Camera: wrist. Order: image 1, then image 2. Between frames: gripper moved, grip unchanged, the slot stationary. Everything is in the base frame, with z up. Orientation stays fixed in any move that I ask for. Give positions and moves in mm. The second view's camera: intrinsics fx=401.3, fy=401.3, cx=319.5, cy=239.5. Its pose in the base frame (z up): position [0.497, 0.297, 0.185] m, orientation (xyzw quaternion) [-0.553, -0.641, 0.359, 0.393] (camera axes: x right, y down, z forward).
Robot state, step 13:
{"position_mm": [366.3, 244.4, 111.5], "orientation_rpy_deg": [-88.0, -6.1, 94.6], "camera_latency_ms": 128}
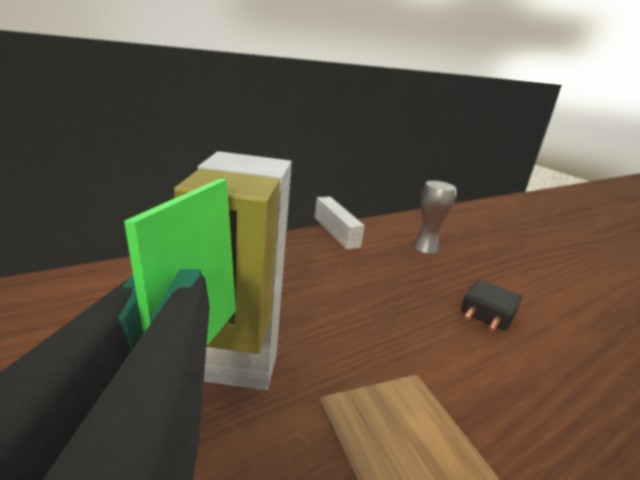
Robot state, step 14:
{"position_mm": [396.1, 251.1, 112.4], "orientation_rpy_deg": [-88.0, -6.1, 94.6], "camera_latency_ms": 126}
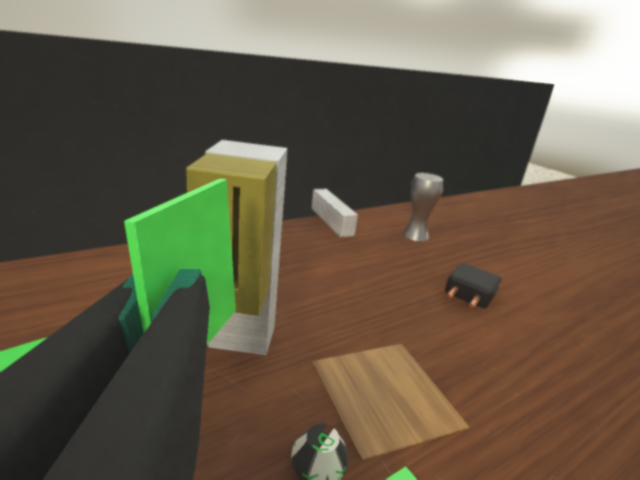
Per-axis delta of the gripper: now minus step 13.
[29.8, 6.7, 0.9]
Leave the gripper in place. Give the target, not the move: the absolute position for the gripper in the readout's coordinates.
[396.1, 251.1, 112.4]
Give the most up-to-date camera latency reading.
126 ms
